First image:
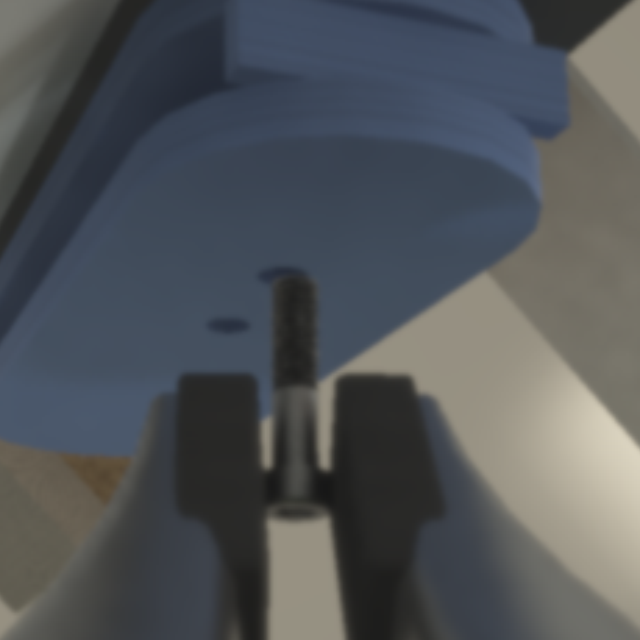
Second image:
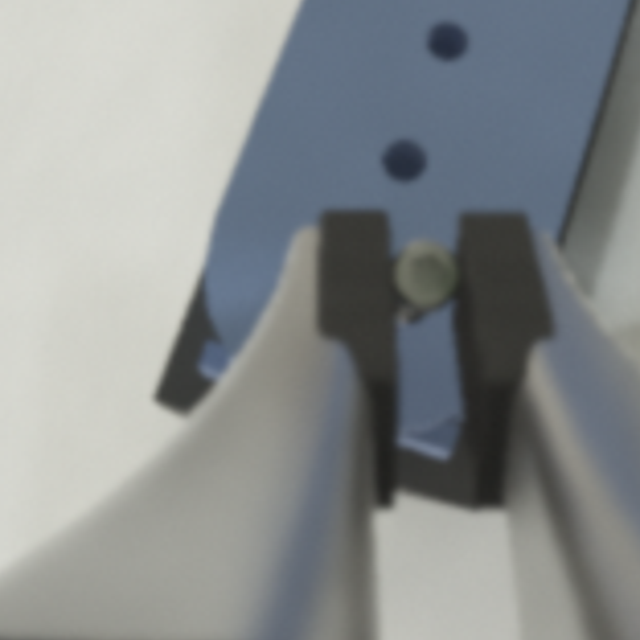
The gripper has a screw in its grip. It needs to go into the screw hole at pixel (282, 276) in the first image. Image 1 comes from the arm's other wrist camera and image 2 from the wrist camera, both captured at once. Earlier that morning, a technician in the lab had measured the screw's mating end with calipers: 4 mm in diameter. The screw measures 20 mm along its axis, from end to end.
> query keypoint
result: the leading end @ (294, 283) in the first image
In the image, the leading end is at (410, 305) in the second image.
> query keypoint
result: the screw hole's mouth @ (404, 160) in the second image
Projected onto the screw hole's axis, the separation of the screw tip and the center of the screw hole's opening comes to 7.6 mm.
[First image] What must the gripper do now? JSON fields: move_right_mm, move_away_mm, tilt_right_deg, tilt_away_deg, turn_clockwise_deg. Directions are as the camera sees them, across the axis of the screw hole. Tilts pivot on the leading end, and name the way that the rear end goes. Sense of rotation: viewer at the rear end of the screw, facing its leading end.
{"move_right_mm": -1.1, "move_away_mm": 18.1, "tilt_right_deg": 1, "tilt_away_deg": 5, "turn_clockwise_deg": 0}
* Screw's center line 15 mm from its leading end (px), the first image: (295, 453)
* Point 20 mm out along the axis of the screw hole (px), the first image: (284, 476)
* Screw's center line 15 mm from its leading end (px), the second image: (421, 283)
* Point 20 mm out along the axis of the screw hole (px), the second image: (414, 94)
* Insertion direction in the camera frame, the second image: [-0.02, 0.24, 0.97]
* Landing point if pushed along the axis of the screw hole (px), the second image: (406, 320)
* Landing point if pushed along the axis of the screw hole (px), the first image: (293, 199)
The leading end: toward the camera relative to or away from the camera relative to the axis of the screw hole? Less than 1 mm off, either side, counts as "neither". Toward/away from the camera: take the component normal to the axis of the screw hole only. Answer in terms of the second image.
Toward
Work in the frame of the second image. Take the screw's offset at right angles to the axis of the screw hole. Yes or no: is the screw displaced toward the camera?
Yes
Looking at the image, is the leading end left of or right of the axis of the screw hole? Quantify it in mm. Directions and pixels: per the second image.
3.5 mm right
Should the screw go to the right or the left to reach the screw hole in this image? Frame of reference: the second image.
The left
